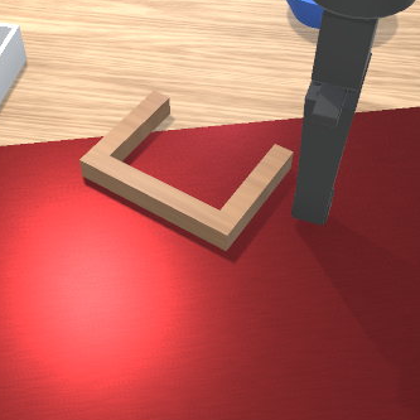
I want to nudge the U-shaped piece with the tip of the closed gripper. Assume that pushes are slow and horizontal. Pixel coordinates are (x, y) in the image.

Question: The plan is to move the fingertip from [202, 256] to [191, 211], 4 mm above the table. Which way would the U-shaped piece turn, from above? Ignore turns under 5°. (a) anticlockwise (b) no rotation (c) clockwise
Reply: a
